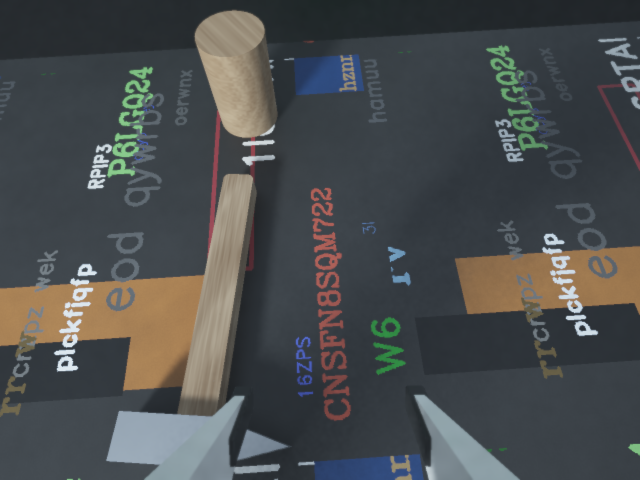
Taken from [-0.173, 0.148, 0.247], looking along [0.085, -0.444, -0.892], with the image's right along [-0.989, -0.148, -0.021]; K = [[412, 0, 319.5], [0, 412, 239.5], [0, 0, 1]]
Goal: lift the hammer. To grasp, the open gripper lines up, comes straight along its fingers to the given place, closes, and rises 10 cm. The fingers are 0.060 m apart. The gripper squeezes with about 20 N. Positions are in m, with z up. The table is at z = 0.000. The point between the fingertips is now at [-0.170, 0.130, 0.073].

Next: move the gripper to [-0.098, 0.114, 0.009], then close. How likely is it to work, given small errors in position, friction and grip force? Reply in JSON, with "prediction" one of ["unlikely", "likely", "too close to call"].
{"prediction": "likely"}

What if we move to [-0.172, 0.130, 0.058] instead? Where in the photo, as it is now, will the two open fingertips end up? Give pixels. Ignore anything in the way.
[263, 402] and [403, 401]

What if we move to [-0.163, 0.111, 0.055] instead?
[254, 356] and [385, 355]

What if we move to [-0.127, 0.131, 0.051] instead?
[169, 391] and [302, 391]

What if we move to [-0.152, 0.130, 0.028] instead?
[233, 402] and [354, 401]
